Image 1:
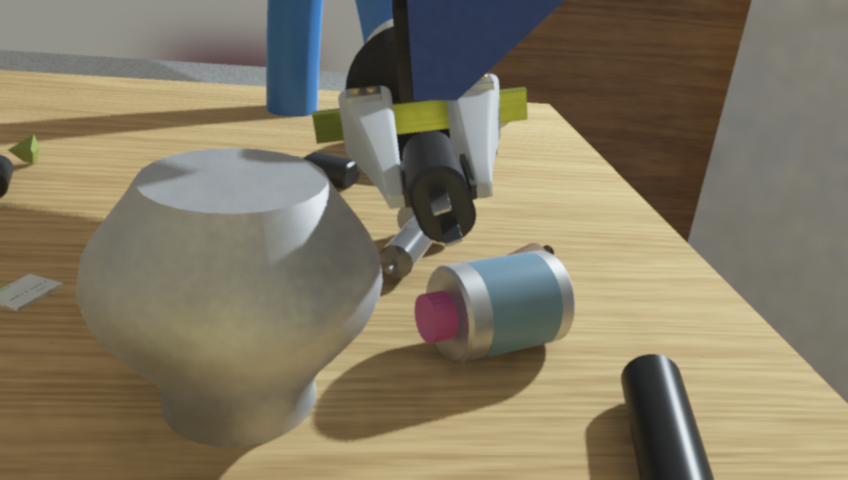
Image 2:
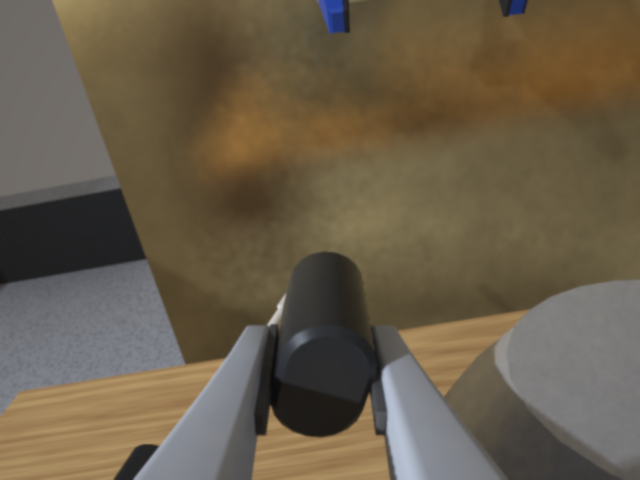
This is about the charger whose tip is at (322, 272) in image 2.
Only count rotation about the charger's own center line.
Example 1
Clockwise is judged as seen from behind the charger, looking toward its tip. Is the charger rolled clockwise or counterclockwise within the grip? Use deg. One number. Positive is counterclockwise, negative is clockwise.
-14
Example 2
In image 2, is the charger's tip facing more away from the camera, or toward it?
Away
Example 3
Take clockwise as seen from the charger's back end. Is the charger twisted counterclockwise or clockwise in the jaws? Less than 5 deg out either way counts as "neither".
Clockwise
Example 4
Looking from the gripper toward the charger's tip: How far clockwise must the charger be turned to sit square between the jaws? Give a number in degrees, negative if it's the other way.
-14
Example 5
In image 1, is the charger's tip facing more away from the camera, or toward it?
Toward
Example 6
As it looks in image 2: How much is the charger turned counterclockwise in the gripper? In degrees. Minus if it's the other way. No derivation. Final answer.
-14
